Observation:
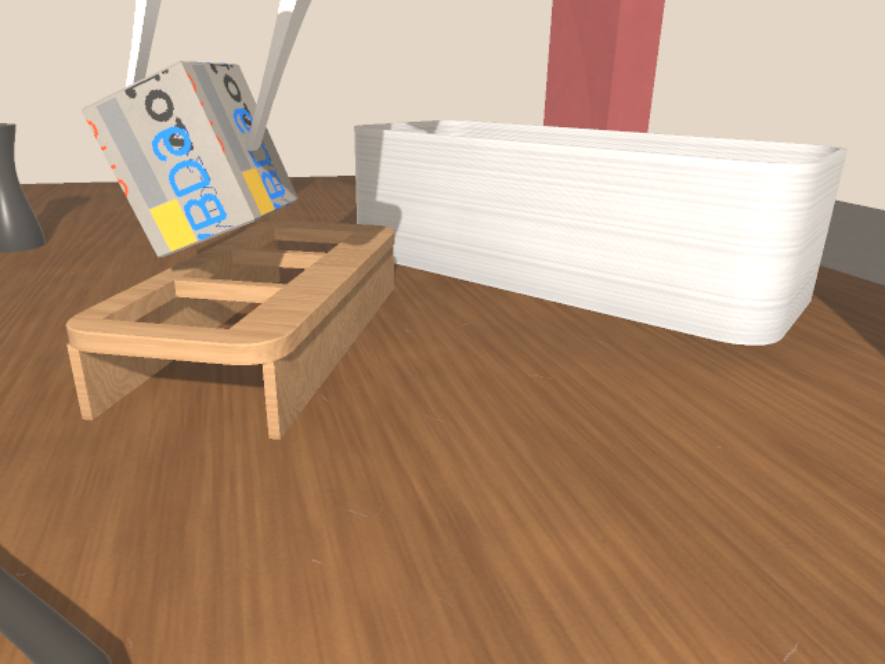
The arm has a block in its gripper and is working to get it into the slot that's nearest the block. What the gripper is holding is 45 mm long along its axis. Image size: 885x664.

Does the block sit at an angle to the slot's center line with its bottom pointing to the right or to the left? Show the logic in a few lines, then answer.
Bottom at (232, 228)
30 mm back along its center line: (187, 134)
If it were straight, that would be at (222, 127)
The difference has a component of 36.4 px to the left
At about 3.55 px/mm, that's 36.4 / 3.55 = 10.3 mm
Its tail end leans asin(10.3 / 30) = 20° that way, so its bottom points to the right
Answer: Right

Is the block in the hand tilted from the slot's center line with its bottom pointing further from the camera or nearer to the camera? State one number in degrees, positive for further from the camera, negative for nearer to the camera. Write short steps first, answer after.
If it were straight, the block would be seen about 78° from end-on
It's seen about 88° from end-on
Its tail end leans 88 - 78 = 10° further from the camera, so its bottom points nearer to the camera
Answer: -10

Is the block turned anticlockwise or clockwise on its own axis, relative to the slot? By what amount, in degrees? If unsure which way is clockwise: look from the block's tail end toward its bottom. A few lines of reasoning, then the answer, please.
Across its bottom, its midline runs from (190, 244) to (277, 210)
Matched to the slot, that would run from (190, 244) to (277, 210)
So it's rolled about 0°
Answer: 0°

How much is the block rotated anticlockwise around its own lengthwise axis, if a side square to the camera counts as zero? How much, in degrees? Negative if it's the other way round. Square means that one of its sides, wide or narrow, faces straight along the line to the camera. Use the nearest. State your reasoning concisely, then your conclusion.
Across its bottom, its midline runs from (190, 244) to (277, 210)
Square to the camera, that would run from (182, 248) to (281, 208)
So it's rolled about 29° clockwise
Answer: -29

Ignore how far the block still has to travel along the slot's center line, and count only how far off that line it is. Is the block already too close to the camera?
Yes

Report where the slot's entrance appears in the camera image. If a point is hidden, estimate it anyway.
(256, 265)

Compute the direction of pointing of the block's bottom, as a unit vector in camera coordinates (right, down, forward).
[0.36, 0.89, 0.29]

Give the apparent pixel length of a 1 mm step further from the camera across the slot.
0.8

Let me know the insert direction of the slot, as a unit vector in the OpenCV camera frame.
[-0.02, 0.93, 0.37]

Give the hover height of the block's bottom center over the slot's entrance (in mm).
14.0 mm

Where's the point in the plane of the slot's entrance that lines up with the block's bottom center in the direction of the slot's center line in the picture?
(237, 271)
